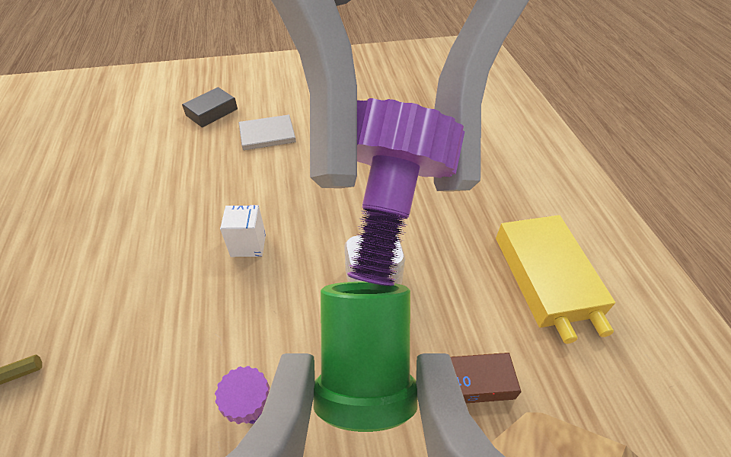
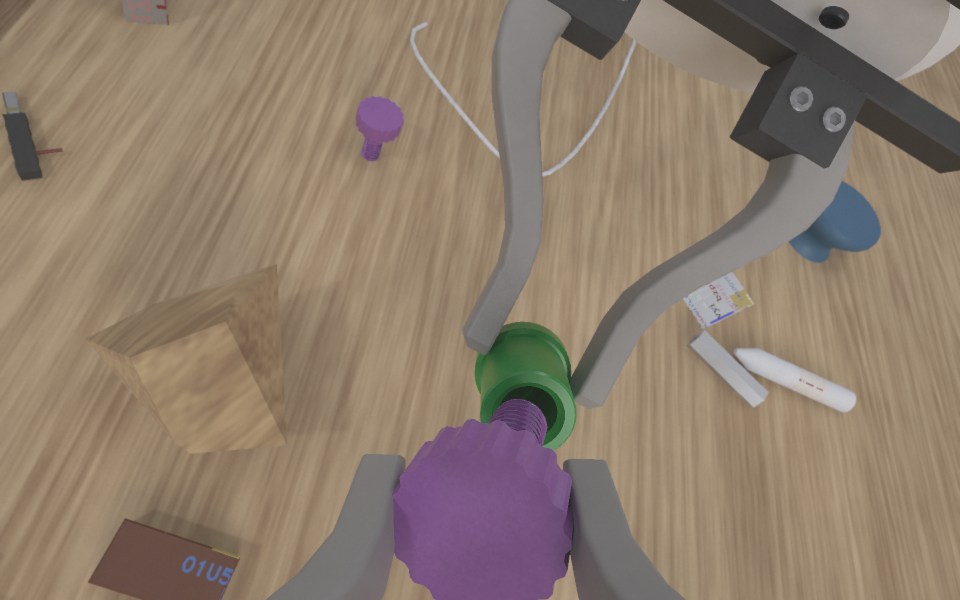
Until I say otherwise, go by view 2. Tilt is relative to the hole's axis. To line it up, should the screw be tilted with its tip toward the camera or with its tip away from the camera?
Tilt it 4° with its tip toward the camera.
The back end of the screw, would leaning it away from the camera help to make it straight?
Yes
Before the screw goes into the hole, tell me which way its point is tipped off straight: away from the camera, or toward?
Away
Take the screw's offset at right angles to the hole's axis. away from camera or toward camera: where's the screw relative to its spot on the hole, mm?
away from camera, 0.6 mm
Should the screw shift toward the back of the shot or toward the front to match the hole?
Toward the front
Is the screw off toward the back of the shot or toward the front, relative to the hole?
Toward the back
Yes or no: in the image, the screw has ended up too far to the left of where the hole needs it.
Yes
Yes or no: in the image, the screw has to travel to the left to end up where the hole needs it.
No
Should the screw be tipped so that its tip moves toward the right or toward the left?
Its tip should move toward the left.
